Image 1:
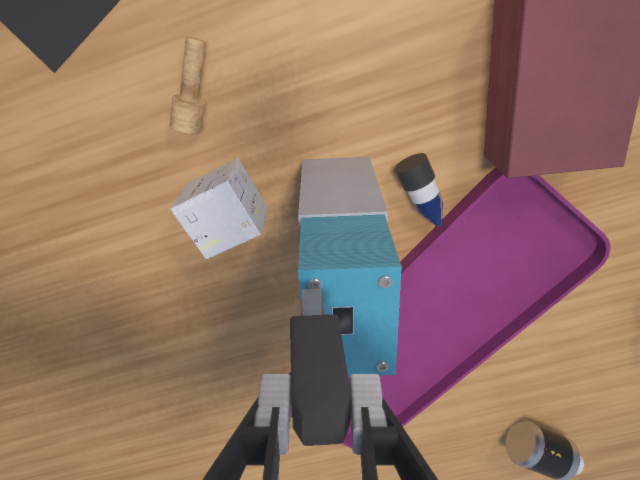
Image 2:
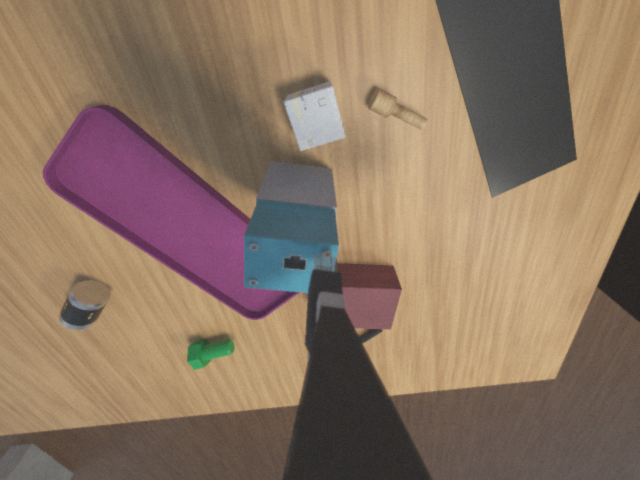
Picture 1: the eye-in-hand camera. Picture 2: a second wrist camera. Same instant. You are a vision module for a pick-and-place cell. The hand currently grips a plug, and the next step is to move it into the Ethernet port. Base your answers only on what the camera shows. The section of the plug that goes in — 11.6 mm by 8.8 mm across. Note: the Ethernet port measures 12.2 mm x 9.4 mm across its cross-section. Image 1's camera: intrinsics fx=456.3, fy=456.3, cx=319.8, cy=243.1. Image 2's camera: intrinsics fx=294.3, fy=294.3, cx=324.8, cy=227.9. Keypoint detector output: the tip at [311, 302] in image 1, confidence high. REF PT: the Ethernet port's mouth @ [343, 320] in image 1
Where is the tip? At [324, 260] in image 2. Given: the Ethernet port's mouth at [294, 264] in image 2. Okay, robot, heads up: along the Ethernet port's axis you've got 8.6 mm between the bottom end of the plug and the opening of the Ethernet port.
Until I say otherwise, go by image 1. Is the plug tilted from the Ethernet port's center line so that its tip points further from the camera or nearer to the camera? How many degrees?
Nearer, 0.9 degrees
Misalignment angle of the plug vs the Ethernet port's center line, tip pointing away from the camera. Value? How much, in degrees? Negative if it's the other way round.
-0.9
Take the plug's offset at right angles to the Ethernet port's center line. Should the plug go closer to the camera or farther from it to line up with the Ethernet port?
Farther
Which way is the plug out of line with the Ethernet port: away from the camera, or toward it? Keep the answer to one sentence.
It is out of line toward the camera.
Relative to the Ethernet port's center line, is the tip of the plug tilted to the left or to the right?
Left
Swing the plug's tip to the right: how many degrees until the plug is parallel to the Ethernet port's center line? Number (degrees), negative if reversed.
+3.4
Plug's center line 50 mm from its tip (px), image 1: [322, 427]
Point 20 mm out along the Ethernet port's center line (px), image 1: [346, 359]
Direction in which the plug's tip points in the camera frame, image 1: [-0.07, -0.49, 0.87]
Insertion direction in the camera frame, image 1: [-0.01, -0.48, 0.88]
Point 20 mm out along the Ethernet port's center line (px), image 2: [292, 289]
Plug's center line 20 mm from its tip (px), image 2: [324, 289]
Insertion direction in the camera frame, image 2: [-0.02, -0.51, 0.86]
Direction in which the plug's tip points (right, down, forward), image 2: [0.00, -0.56, 0.83]
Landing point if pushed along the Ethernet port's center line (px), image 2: [324, 250]
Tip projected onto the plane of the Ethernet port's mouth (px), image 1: [311, 288]
